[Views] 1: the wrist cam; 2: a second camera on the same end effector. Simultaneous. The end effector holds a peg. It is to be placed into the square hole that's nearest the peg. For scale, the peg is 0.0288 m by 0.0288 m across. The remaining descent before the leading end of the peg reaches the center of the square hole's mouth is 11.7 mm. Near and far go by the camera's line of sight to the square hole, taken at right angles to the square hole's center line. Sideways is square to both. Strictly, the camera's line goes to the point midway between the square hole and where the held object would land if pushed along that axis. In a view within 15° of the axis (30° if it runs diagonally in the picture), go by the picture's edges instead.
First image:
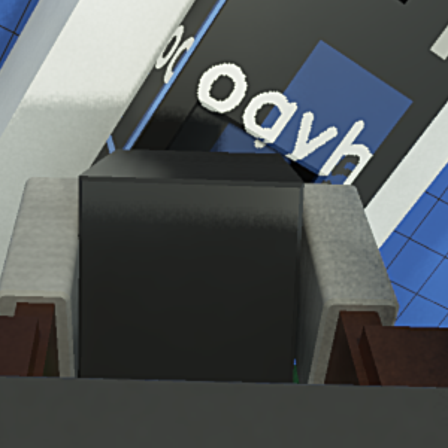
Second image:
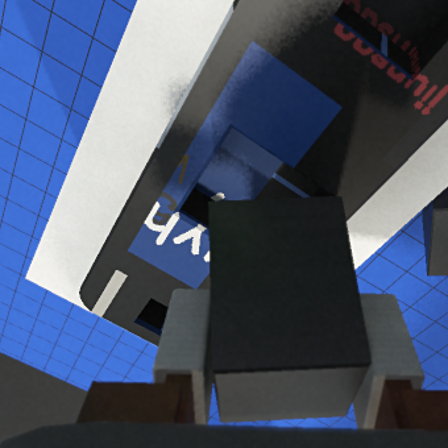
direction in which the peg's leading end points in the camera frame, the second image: [-0.05, -0.87, 0.49]
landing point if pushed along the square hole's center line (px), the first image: (183, 204)
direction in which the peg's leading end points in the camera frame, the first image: [0.09, -0.17, 0.98]
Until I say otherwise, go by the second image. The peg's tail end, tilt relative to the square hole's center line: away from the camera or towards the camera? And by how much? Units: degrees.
away, 12°
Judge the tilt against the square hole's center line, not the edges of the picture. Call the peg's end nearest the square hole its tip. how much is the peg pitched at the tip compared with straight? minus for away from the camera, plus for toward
+12°
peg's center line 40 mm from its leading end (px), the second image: (287, 395)
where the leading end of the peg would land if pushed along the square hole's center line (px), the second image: (279, 210)
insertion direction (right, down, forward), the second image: [0.18, -0.70, 0.69]
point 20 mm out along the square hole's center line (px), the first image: (245, 251)
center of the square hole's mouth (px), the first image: (219, 204)
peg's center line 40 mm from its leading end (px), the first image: (186, 288)
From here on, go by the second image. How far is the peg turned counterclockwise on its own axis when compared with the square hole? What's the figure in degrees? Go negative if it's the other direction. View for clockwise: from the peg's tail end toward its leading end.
31
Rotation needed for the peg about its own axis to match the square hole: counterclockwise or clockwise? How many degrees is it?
clockwise, 31°
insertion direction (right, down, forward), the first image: [-0.13, -0.42, 0.90]
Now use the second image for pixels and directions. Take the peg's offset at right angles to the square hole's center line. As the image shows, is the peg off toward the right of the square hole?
Yes
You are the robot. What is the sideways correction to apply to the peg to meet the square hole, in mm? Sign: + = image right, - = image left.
-7.2 mm
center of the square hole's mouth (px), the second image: (251, 206)
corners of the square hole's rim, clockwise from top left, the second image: (231, 129), (332, 198), (267, 268), (177, 213)
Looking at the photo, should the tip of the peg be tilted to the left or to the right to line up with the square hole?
To the right.
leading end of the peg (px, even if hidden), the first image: (194, 230)
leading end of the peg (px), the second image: (272, 238)
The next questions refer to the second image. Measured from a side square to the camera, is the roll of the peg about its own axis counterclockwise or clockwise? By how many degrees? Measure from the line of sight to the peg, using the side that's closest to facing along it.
clockwise, 5°
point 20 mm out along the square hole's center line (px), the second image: (236, 254)
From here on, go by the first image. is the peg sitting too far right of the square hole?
no
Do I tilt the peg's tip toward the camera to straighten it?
Yes.
